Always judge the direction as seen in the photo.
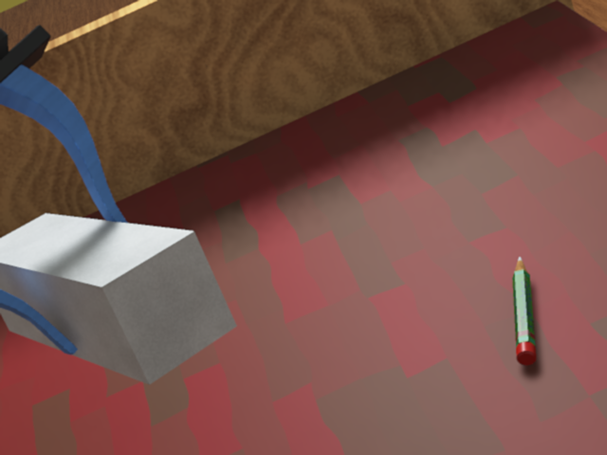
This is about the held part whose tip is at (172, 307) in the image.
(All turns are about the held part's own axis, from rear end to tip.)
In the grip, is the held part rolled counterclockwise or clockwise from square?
clockwise
